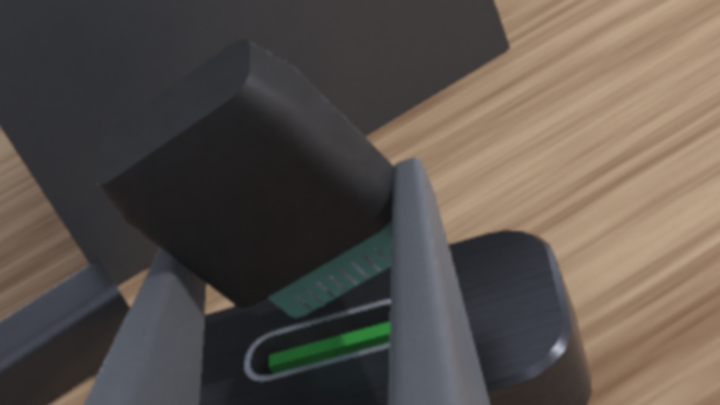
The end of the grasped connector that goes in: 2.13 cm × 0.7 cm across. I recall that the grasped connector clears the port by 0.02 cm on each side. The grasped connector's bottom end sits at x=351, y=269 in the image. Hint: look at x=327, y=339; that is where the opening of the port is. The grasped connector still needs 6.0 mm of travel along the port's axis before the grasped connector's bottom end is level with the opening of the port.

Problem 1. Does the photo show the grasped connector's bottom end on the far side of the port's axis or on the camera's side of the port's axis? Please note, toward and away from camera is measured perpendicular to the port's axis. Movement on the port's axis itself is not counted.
far side
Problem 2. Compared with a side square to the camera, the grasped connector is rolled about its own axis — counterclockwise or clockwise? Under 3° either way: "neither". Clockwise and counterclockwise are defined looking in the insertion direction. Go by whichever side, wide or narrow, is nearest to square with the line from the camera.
clockwise
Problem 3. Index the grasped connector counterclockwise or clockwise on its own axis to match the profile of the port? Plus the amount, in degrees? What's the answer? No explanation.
0.0°
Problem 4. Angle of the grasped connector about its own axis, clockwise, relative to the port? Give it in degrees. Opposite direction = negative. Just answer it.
0.0
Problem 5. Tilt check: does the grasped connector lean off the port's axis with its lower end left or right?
right
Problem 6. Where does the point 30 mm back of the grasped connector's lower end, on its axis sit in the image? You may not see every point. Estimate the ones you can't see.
x=193, y=130
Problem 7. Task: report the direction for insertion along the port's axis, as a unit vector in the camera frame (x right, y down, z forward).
[0.36, 0.77, 0.52]
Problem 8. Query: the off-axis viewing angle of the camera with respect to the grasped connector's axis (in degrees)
53.1°
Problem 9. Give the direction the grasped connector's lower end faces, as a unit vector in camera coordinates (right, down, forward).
[0.61, 0.58, 0.54]
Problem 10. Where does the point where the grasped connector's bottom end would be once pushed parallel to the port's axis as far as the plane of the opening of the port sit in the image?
x=367, y=302
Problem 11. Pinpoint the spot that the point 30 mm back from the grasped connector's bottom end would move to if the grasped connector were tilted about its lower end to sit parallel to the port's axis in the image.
x=260, y=80
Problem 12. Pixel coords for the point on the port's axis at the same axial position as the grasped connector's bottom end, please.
x=310, y=306
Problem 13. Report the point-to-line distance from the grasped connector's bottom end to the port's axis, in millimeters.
7.5 mm
